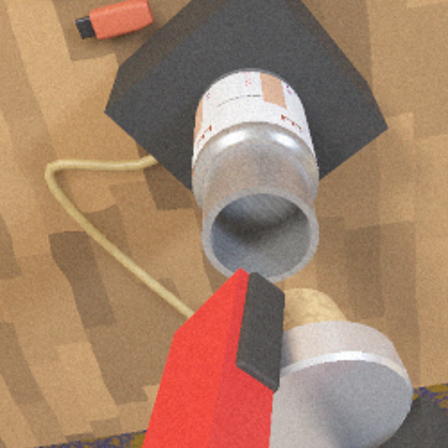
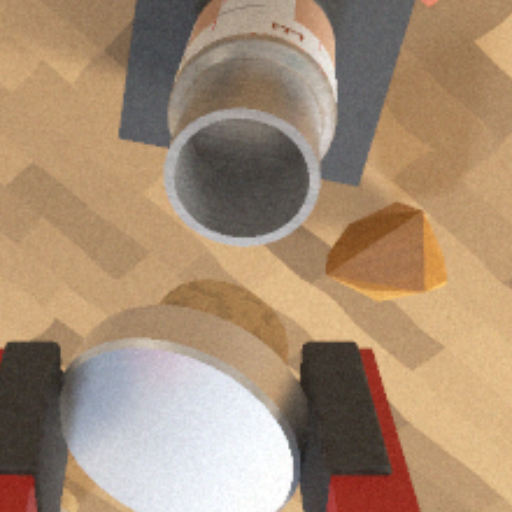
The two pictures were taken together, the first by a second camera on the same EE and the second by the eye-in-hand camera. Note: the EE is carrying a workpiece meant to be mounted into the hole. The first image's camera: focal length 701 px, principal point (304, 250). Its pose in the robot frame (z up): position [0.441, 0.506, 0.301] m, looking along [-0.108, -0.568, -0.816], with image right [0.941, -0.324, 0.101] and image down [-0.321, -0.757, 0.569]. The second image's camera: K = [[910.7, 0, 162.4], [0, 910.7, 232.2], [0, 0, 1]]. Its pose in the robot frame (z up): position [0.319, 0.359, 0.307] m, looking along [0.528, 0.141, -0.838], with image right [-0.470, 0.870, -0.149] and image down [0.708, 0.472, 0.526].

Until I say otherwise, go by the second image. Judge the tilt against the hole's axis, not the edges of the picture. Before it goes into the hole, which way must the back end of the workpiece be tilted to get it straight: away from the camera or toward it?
The back end must be tilted 3° toward the camera.
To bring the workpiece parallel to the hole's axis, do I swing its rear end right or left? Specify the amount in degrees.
Right, 11°
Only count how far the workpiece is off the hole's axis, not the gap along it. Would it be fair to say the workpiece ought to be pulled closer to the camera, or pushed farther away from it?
pulled
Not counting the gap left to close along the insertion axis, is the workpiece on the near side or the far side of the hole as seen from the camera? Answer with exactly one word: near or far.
far
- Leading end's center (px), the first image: (288, 327)
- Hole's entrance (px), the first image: (261, 237)
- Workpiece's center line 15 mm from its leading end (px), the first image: (305, 376)
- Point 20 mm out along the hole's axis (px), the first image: (264, 279)
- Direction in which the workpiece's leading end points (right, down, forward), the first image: [-0.26, -0.63, 0.73]
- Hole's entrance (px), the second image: (240, 180)
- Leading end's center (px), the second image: (220, 336)
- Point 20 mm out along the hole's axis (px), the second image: (233, 227)
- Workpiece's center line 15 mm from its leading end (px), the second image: (195, 391)
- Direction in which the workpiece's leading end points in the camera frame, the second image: [0.33, -0.53, 0.78]
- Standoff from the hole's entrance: 46.3 mm
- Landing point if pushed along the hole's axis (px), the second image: (240, 207)
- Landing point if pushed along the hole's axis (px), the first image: (275, 221)
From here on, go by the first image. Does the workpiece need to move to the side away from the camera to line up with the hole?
Yes
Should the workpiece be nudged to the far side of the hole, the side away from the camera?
Yes
